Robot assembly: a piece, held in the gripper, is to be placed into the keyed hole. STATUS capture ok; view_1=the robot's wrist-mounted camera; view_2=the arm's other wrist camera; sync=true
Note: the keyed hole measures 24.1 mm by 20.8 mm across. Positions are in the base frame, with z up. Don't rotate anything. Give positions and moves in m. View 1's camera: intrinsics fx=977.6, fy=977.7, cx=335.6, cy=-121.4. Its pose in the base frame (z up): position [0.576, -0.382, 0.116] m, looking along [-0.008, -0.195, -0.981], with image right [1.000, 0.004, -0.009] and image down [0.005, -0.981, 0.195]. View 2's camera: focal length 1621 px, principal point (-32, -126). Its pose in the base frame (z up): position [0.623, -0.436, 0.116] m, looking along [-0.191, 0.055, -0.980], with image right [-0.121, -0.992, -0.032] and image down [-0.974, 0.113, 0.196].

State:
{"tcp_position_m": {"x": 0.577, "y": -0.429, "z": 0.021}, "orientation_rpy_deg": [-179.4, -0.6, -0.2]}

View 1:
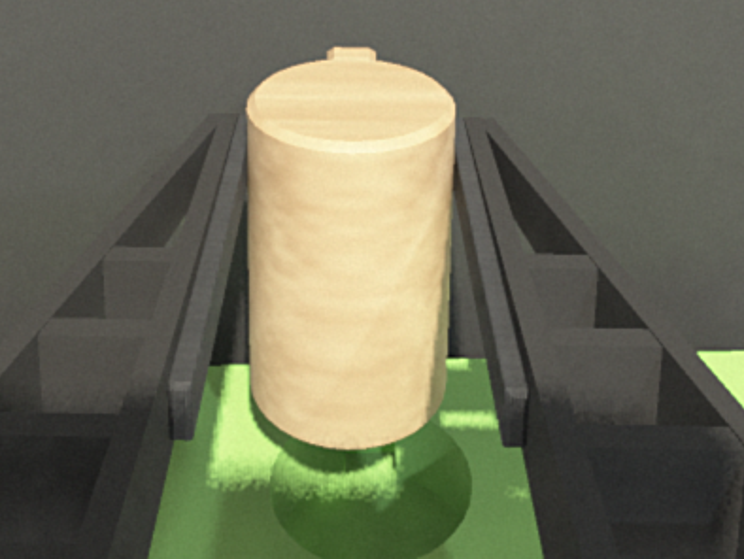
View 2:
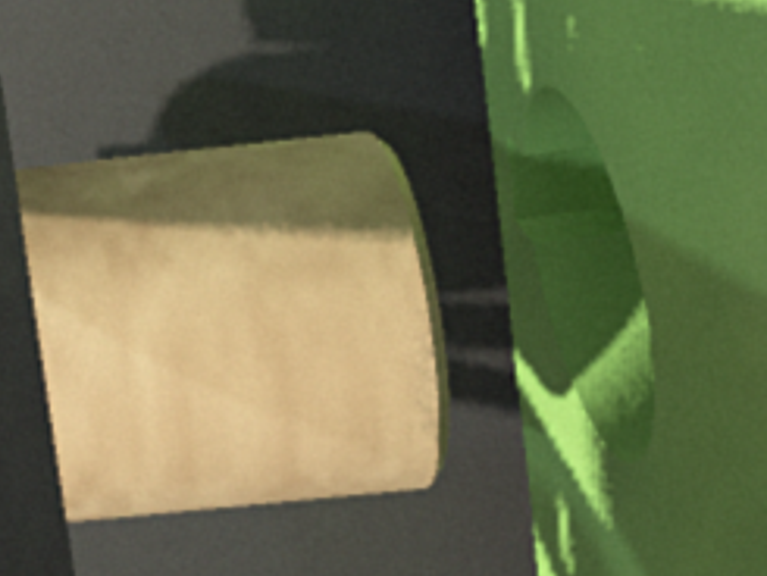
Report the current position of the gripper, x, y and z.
{"x": 0.577, "y": -0.429, "z": 0.021}
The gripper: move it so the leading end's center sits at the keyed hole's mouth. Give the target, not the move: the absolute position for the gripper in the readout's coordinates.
{"x": 0.579, "y": -0.439, "z": 0.024}
